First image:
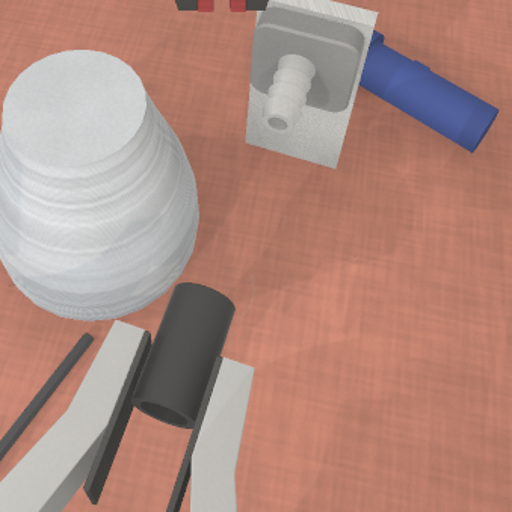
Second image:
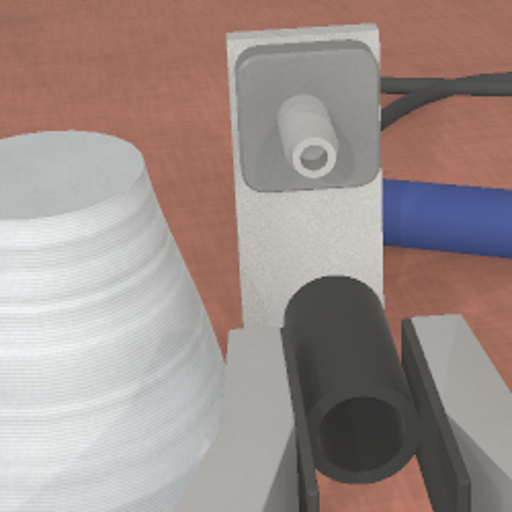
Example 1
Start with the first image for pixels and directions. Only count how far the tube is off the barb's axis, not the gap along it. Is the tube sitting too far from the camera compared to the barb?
Yes
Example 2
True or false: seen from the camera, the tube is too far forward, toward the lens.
False
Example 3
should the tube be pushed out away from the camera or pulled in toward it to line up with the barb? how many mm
pulled in toward the camera, 4.1 mm
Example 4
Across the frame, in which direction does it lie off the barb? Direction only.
left
